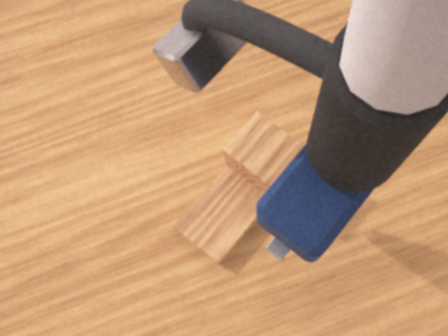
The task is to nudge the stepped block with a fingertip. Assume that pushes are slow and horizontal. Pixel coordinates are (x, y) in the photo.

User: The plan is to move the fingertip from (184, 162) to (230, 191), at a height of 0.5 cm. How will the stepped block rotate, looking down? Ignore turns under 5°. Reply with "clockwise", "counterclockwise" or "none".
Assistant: counterclockwise

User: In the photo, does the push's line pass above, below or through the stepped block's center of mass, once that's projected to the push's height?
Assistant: Below it

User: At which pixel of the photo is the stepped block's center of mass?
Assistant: (251, 175)

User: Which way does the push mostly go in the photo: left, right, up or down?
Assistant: right
